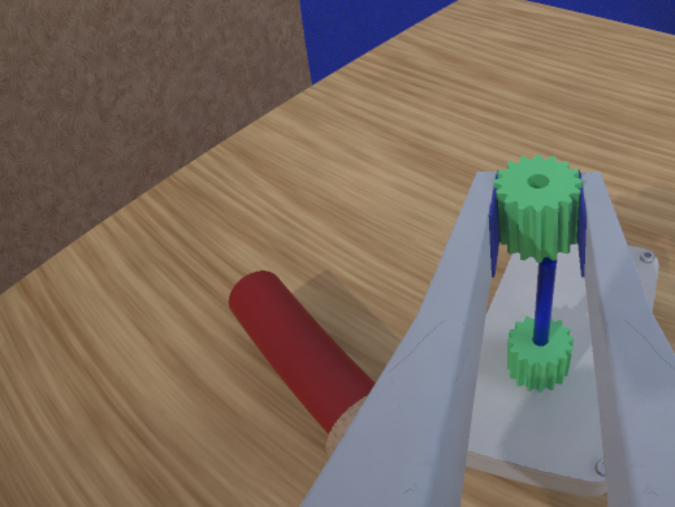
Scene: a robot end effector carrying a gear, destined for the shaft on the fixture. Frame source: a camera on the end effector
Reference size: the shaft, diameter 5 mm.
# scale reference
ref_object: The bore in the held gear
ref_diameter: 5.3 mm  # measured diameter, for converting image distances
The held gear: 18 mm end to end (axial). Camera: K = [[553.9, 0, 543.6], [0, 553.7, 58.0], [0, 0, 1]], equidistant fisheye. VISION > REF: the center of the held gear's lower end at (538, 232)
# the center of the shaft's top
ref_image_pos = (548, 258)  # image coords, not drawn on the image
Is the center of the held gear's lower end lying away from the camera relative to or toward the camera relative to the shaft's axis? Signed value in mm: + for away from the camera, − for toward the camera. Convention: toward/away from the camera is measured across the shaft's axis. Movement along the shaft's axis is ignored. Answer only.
1.0
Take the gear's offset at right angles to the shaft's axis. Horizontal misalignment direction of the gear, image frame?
left
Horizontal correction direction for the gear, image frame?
right
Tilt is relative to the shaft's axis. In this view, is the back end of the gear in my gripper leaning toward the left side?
Yes
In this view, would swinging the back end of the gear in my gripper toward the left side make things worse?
Yes
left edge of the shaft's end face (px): (540, 258)
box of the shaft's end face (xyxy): [540, 253, 555, 264]
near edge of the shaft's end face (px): (547, 264)
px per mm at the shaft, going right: 3.8
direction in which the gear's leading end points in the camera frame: [0.00, 0.89, 0.46]
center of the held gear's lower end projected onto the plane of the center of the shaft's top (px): (537, 255)
